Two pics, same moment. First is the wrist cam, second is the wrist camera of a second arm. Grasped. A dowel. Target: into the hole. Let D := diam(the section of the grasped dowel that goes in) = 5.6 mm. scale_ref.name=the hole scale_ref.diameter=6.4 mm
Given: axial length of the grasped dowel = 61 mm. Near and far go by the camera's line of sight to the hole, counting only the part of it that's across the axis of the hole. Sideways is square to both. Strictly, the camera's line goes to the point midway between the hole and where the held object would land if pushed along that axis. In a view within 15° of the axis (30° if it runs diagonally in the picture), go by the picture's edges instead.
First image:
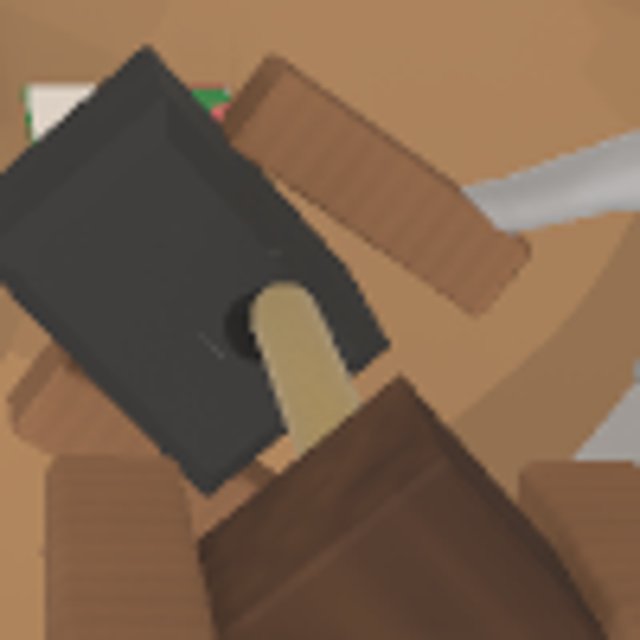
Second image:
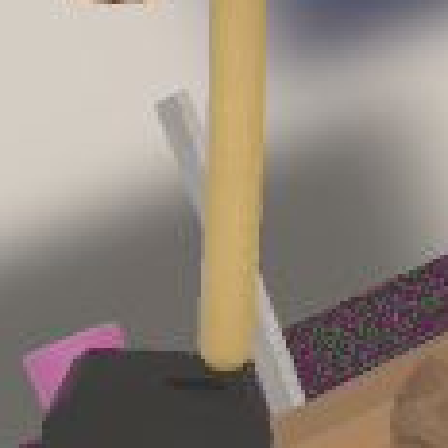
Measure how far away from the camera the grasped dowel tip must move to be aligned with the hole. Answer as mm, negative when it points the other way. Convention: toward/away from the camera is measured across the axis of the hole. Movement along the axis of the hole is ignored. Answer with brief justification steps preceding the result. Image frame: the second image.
The second image: leading end at (223, 369), hole at (197, 384)
The first image: leading end at (280, 307), hole at (261, 326)
Let g be the gap along the axis, d the offset away from the second image's camera, and s the offset to the right in the second image
s ≈ 2.5 mm
In the second image it looks 1.6 mm out along the axis: 0.98 g + 0.2 d = 1.6
In the first image it looks -0.9 mm out along the axis: 0.35 g - 0.89 d - 0.29 s = -0.9
Solving: g = 1.5 mm, d = 0.8 mm
Answer: -0.8

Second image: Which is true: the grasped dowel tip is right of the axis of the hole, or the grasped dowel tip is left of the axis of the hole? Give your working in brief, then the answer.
Leading end at (223, 369), hole at (197, 384)
Gap along the axis ≈ 1.5 mm
Pushed straight in, it lands at (222, 384)
Its miss has a component of 24.9 px right
Scale that way ≈ 9.85 px/mm
Offset = 24.9 / 9.85 = 2.5 mm
Answer: right

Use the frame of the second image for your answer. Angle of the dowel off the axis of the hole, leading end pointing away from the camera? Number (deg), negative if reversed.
0
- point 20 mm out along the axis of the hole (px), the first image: (293, 411)
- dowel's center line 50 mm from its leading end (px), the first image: (383, 565)
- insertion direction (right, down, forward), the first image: [0.00, -0.26, 0.97]
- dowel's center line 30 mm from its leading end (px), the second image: (236, 69)
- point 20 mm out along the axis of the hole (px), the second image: (208, 184)
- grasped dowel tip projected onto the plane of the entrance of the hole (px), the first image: (278, 301)
